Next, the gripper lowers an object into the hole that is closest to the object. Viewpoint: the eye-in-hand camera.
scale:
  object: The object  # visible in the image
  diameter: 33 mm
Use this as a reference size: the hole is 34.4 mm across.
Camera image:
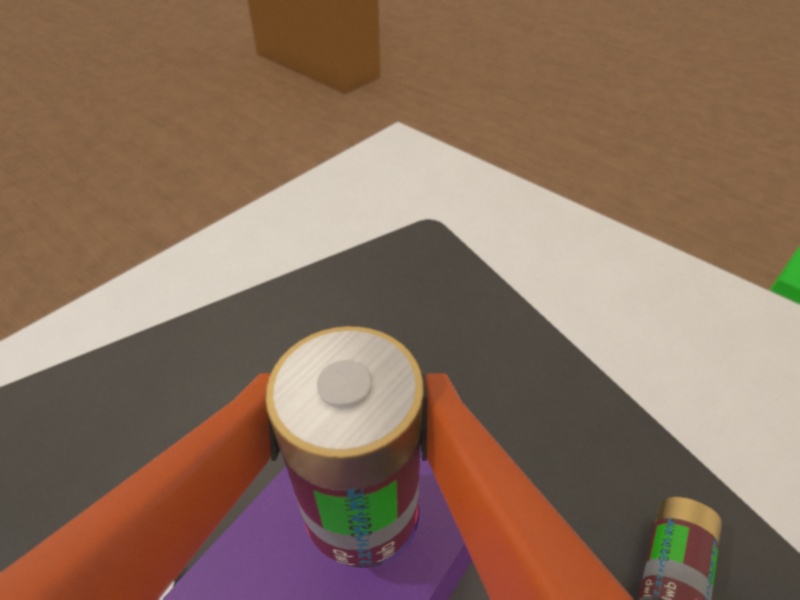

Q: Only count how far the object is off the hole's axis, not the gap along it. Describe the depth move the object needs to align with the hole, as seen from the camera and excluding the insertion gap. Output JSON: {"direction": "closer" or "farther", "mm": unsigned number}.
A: {"direction": "farther", "mm": 5.9}
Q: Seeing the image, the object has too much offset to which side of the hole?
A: The left
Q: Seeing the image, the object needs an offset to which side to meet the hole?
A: The right
